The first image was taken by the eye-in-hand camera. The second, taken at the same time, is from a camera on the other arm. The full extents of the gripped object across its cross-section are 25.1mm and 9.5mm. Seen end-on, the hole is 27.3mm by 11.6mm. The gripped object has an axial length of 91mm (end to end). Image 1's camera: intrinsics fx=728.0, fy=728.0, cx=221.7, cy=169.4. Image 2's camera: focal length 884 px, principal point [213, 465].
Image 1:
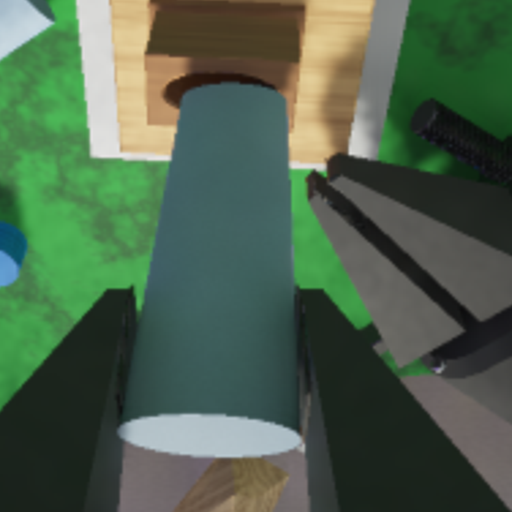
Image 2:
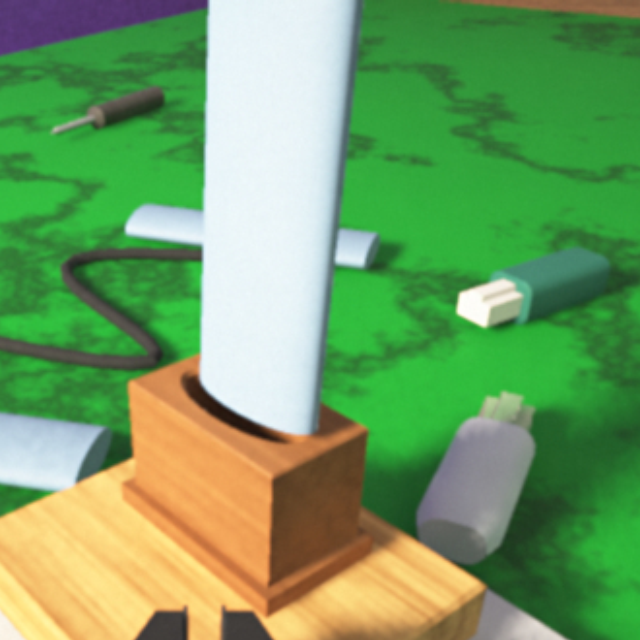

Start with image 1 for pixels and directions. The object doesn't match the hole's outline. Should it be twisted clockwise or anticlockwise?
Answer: clockwise
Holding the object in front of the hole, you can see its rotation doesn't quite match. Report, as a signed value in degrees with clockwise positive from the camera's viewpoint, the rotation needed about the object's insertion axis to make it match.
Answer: +1.9 degrees
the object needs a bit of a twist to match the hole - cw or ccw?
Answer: cw
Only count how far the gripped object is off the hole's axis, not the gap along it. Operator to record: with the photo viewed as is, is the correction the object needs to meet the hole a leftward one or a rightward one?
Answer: Leftward
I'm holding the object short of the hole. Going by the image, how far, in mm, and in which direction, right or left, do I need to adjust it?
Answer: 3 mm, left
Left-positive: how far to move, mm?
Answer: 3 mm
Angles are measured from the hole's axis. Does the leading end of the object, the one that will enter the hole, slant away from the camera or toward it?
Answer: away
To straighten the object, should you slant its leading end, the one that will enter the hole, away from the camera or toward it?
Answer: toward
